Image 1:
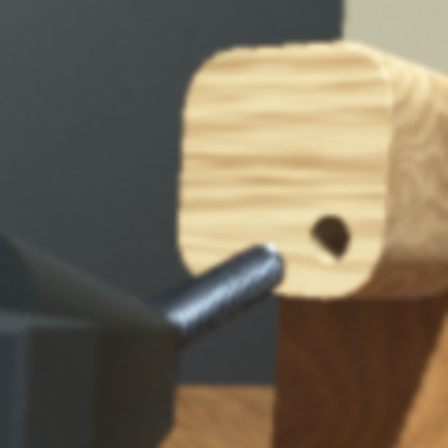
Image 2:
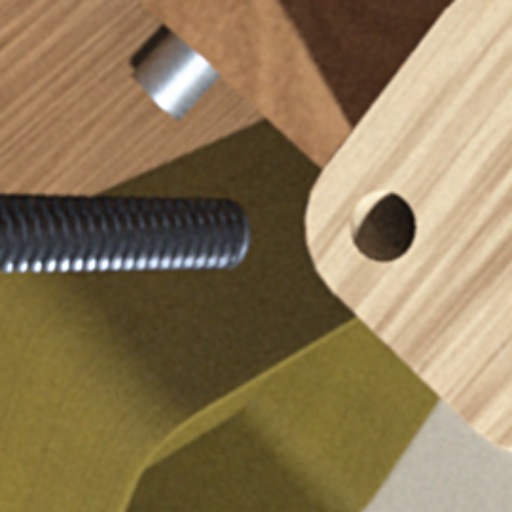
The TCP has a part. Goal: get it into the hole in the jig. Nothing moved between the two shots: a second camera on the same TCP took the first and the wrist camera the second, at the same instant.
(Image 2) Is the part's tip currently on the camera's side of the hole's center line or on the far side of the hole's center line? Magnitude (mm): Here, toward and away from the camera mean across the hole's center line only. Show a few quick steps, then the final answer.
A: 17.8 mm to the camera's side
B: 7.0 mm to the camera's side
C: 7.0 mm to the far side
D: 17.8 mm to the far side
Image 2: tip at (228, 233), hole at (382, 226)
Image 1: tip at (264, 267), hole at (329, 238)
Let g be the gap along the axis, d the offset away from image 2's camera, and s the offset downward in image 2
s ≈ 0.0 mm
In image 2 it looks 16.7 mm out along the axis: 0.41 g + 0.91 d = 16.7
In image 1 it looks 9.8 mm out along the axis: 0.55 g - 0.58 d - 0.6 s = 9.8
Solving: g = 25.2 mm, d = 7.0 mm
So: C
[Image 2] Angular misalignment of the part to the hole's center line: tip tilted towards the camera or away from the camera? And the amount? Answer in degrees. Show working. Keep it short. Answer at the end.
If it were straight, the part would be seen about 30° from end-on
It's seen about 49° from end-on
Its tail end leans 49 - 30 = 19° away from the camera, so its tip points towards the camera
So: towards, 19°
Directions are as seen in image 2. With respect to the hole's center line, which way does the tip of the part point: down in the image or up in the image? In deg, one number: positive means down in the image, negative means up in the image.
+2
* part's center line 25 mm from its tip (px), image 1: (183, 314)
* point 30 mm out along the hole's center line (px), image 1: (222, 231)
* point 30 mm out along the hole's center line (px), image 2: (263, 232)
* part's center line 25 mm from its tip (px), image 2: (38, 232)
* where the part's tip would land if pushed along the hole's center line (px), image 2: (329, 228)
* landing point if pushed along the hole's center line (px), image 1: (350, 269)
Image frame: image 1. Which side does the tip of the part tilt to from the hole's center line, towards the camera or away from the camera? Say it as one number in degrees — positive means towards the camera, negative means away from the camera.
-11
